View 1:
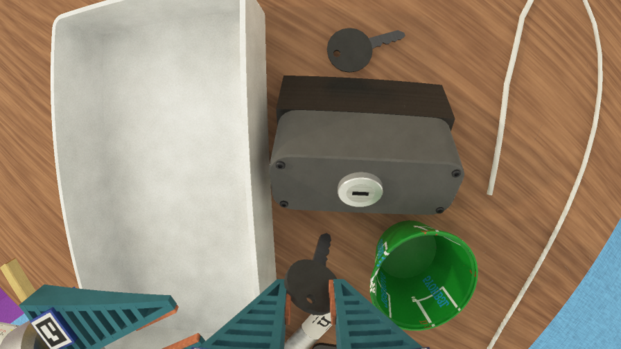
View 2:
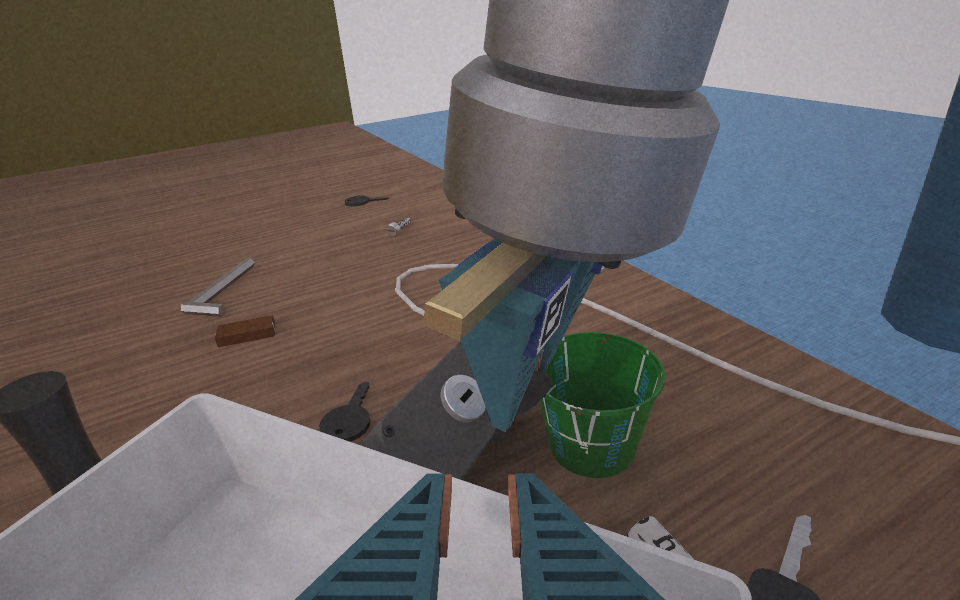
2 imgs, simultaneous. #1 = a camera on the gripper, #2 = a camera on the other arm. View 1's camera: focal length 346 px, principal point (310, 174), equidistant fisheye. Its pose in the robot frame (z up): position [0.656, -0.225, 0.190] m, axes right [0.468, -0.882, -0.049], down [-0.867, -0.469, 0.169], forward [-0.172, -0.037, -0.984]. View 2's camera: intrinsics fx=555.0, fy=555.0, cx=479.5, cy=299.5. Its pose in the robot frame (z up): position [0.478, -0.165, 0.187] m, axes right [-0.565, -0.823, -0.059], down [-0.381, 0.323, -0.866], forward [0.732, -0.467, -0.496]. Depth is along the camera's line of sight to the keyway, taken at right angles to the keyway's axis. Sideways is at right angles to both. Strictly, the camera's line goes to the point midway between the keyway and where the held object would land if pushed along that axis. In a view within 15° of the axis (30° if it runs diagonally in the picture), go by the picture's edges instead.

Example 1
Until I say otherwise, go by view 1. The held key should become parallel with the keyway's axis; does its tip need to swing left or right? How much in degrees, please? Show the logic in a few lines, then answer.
Tip at (327, 235)
30 mm back along its center line: (314, 282)
If it were straight, that would be at (324, 293)
The difference has a component of 9.5 px left
At about 2.41 px/mm, that's 9.5 / 2.41 = 3.9 mm
Its tail end leans asin(3.9 / 30) = 7° that way, so its tip points right
So: 7 degrees left

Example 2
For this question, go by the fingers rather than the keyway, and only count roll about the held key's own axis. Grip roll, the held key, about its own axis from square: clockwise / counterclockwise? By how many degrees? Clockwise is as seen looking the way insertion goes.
28 degrees clockwise

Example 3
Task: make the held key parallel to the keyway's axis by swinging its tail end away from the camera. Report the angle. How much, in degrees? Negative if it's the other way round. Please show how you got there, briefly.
If it were straight, the held key would be seen about 57° from end-on
It's seen about 42° from end-on
Its tail end leans 57 - 42 = 15° toward the camera, so its tip points away from the camera
So: 15

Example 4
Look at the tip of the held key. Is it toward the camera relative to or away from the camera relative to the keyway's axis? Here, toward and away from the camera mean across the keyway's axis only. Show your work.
View 1: tip at (327, 235), keyway at (360, 193)
View 2: tip at (497, 441), keyway at (466, 395)
Let g be the gap along the axis, d the offset away from view 1's camera, and s the offset to the right in view 1
s ≈ -15.1 mm
In view 1 it looks 18.9 mm out along the axis: 0.77 g + 0.64 d + 0.04 s = 18.9
In view 2 it looks 20.6 mm across the axis (down is positive): 0.99 d - 0.13 s = 20.6
Solving: g = 9.7 mm, d = 18.8 mm
So: Away

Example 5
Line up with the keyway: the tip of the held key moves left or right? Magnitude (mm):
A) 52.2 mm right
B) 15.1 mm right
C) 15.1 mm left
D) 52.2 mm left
B

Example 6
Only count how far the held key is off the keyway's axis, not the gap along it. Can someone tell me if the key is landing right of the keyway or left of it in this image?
It's landing left of it.

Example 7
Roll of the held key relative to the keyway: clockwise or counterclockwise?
Clockwise

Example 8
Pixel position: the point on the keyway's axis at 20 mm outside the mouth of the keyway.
(361, 231)

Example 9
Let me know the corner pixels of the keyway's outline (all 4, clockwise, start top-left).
(352, 191), (369, 192), (368, 195), (351, 195)

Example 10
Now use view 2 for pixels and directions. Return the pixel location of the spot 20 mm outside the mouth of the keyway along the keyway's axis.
(490, 372)

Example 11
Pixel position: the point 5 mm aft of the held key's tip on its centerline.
(500, 435)

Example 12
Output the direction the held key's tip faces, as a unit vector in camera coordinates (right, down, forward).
[-0.19, 0.65, 0.74]

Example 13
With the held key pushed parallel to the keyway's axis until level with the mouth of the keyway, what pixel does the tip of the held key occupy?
(485, 451)

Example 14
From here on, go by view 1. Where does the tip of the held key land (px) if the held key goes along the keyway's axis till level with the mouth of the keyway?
(328, 218)
